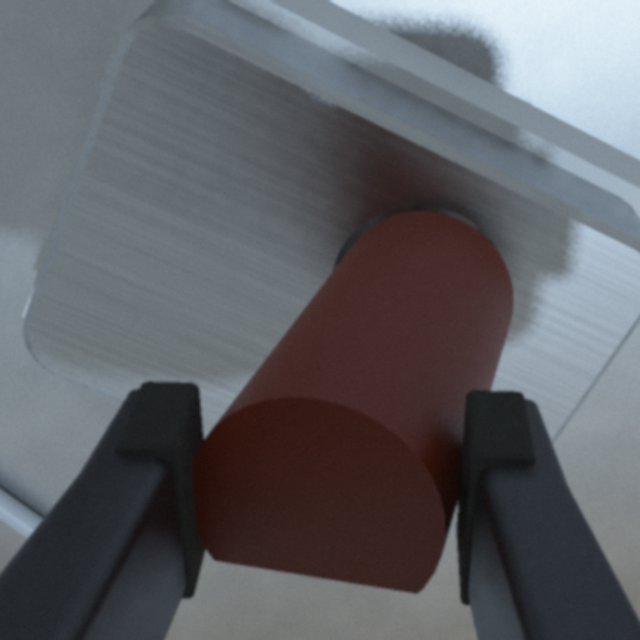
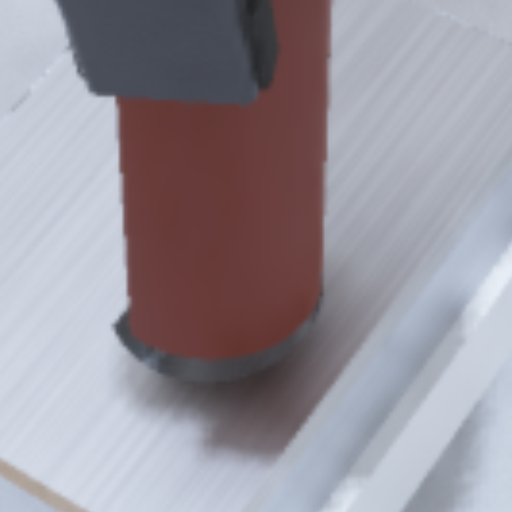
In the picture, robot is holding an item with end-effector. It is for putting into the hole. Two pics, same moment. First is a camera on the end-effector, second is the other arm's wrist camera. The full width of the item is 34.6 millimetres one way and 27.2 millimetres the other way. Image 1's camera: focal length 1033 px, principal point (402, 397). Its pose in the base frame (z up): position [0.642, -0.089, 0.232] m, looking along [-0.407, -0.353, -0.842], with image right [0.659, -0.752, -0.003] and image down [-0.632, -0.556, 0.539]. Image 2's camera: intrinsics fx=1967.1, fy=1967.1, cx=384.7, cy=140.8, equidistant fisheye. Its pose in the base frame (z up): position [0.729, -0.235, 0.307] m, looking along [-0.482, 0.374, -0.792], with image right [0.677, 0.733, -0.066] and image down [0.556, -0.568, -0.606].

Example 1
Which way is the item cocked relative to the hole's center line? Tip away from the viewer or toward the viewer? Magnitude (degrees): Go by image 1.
6° away
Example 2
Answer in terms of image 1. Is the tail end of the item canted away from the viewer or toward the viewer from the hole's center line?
Toward
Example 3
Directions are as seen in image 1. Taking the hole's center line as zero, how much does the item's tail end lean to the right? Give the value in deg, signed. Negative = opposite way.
-11
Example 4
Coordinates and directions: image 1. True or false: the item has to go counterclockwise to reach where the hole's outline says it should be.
False.
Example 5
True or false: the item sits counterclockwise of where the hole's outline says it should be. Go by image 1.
True.
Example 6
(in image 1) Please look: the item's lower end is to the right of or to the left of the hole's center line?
Right
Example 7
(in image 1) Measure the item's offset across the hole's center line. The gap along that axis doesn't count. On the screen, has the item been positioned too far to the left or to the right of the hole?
It has been positioned too far to the right.
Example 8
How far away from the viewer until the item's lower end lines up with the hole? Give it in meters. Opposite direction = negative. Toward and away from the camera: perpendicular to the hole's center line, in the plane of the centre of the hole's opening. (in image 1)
0.0004
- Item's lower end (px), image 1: (425, 297)
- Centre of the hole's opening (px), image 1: (418, 288)
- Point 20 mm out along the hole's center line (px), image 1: (419, 337)
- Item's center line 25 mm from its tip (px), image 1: (398, 350)
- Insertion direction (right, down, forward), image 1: [0.00, -0.54, 0.84]
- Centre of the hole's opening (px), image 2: (214, 288)
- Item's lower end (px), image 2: (211, 277)
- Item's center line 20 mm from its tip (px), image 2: (210, 184)
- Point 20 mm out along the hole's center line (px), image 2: (196, 215)
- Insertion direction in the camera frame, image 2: [0.07, 0.61, 0.79]
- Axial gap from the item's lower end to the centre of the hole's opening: 0.0049 m
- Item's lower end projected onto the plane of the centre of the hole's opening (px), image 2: (216, 294)
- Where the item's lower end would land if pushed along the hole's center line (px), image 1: (425, 286)
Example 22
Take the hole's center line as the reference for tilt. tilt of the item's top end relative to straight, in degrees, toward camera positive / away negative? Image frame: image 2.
-9°
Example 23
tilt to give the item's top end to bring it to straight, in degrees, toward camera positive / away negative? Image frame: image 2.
+9°
